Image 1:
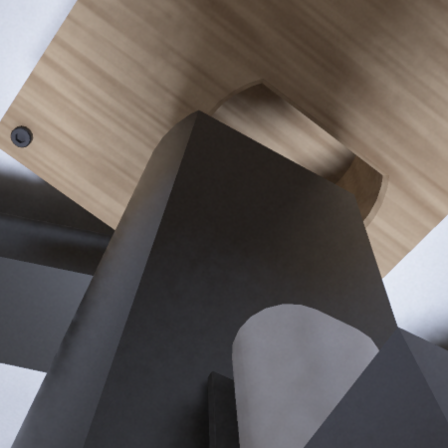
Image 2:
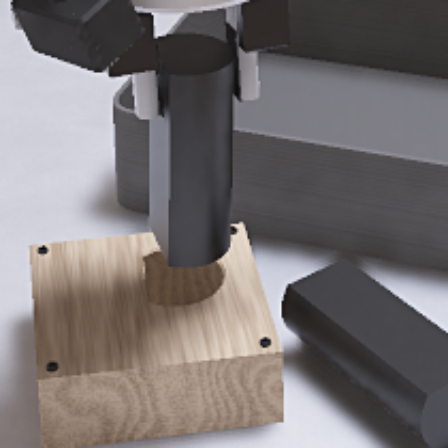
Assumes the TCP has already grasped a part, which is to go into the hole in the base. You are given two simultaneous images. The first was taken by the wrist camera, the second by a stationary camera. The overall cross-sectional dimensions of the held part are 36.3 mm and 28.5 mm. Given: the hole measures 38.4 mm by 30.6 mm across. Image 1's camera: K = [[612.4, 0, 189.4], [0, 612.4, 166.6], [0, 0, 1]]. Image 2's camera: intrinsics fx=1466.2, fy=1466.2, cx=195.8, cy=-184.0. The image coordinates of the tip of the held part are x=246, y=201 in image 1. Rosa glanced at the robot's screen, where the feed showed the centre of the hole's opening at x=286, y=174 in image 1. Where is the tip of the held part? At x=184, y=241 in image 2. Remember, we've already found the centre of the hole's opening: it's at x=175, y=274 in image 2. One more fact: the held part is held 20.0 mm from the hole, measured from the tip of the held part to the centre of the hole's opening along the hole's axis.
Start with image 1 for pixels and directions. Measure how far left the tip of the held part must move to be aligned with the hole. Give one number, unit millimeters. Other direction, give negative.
-7.6

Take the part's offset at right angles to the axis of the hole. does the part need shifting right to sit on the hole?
yes

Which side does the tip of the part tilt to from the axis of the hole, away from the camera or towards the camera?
Towards

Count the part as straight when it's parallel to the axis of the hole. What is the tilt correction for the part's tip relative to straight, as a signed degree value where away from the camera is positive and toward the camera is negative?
+2°

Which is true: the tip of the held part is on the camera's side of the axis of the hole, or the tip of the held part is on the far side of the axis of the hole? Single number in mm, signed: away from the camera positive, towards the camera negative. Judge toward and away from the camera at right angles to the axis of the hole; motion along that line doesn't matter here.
-2.6

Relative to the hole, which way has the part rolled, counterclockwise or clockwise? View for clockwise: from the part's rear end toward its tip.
Counterclockwise

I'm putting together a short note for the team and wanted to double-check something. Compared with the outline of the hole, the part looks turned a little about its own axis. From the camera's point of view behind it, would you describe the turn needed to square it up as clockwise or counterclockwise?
Clockwise
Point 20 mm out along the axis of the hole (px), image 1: x=291, y=214
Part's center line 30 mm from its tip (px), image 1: x=240, y=301
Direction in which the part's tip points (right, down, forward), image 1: [0.11, -0.37, 0.92]
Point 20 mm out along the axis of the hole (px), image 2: x=174, y=231
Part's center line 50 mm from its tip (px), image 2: x=185, y=125
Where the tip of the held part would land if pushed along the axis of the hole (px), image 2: x=185, y=285
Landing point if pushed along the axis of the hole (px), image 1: x=248, y=163

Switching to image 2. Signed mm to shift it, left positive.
3.9 mm
